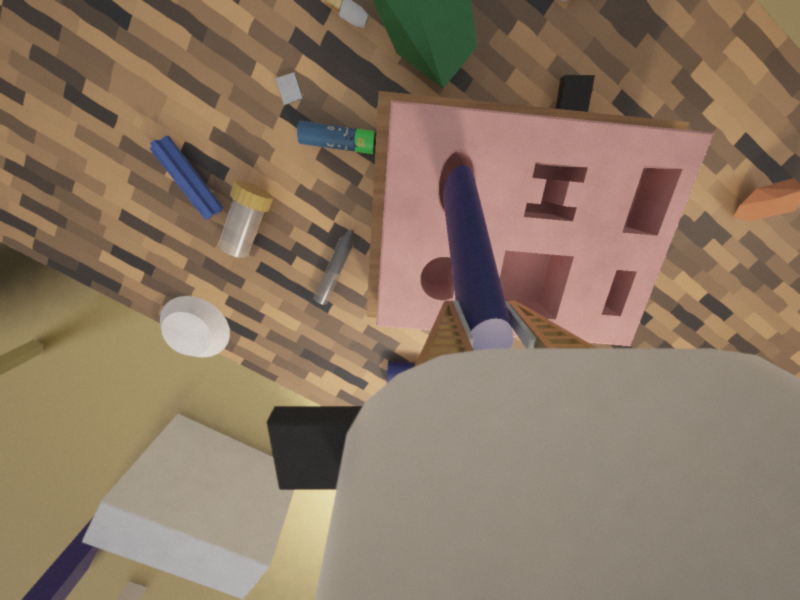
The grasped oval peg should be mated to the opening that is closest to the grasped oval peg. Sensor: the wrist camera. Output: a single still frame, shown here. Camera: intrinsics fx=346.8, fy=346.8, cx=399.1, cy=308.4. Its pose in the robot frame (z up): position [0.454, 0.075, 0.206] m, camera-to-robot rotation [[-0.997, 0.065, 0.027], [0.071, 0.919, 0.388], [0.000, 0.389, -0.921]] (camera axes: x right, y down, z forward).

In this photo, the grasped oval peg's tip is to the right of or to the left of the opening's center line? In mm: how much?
Left, 0.3 mm

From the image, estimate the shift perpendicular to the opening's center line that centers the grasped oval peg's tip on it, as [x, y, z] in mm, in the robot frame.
[-0.6, -4.8, 0.0]

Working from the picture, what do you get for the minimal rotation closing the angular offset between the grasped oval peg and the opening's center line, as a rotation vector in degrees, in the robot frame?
[26, -3, 0]

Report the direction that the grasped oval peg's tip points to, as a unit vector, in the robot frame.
[-0.05, -0.44, -0.90]

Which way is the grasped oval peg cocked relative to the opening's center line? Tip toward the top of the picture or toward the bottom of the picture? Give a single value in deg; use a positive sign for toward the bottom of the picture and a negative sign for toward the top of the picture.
-26

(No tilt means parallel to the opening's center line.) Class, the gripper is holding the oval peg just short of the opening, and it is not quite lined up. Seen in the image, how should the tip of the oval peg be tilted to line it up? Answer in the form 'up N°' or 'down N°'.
down 26°

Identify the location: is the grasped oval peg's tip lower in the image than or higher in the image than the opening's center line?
Lower

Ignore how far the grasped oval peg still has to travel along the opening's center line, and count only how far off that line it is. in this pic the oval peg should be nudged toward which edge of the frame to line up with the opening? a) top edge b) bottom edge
a

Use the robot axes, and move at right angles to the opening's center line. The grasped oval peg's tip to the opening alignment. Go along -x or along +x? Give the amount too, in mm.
-x, 0.6 mm

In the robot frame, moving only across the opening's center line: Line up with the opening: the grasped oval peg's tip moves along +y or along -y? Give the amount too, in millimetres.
-y, 4.8 mm

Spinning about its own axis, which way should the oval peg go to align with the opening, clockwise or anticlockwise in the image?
It should go clockwise.

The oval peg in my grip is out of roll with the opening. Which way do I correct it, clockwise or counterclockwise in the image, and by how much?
Clockwise, by 5°.

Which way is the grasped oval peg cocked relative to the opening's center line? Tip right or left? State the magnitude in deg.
Right, 1 degree
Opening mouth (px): x=456, y=183
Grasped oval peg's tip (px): x=459, y=193
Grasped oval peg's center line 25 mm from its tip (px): x=463, y=216
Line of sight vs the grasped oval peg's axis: 32 degrees

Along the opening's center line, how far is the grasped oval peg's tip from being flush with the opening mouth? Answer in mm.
Hard to tell when looking along the axis: probably 9 to 34 mm. A look from the side would help.
